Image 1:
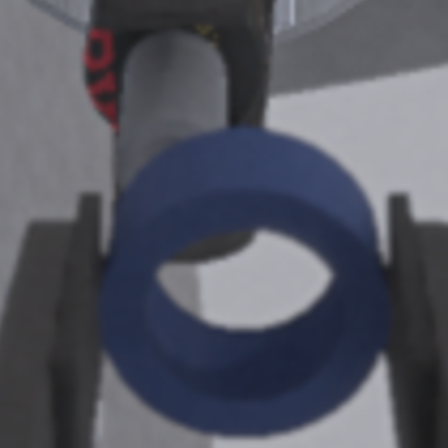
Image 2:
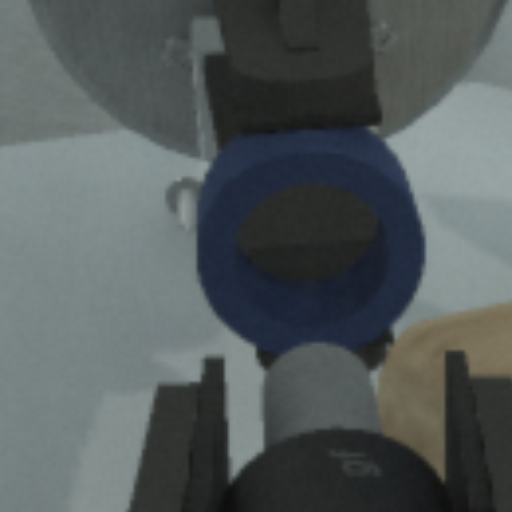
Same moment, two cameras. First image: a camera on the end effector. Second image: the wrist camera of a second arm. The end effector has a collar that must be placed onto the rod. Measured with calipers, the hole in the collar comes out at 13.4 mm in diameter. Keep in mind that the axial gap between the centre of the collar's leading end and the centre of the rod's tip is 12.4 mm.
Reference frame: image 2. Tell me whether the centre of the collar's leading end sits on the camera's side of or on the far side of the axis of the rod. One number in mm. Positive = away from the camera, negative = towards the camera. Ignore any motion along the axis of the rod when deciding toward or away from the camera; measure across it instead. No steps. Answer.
-5
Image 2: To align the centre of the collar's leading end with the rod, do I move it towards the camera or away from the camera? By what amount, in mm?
Away, 5 mm
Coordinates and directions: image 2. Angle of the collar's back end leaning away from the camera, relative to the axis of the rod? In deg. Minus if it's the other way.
1.1
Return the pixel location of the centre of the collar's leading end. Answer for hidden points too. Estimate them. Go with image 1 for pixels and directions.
(244, 247)
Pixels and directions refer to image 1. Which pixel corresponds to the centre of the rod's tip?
(170, 175)
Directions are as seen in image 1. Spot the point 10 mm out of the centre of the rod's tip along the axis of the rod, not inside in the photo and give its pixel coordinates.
(168, 238)
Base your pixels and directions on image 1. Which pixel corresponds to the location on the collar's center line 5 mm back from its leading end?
(244, 283)
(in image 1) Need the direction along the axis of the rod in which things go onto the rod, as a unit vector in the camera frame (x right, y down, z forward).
[0.00, -0.37, 0.93]
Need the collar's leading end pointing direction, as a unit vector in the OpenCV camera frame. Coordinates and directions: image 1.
[0.02, -0.37, 0.93]
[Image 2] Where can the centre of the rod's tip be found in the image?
(316, 386)
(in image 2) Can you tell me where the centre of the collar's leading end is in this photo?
(311, 256)
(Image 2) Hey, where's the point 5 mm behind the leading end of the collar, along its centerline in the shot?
(308, 233)
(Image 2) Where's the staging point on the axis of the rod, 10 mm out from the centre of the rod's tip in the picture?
(309, 328)
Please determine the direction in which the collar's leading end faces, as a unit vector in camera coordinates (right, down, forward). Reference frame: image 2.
[0.05, 0.33, -0.94]
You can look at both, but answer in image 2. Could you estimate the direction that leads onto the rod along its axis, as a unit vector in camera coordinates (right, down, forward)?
[0.05, 0.35, -0.93]
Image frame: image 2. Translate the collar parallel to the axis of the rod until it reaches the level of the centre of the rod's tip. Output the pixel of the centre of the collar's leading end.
(320, 323)
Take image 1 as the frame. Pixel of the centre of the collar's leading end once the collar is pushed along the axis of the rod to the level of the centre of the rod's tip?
(241, 167)
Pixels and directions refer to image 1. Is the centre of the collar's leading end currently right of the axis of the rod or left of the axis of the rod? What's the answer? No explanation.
Right
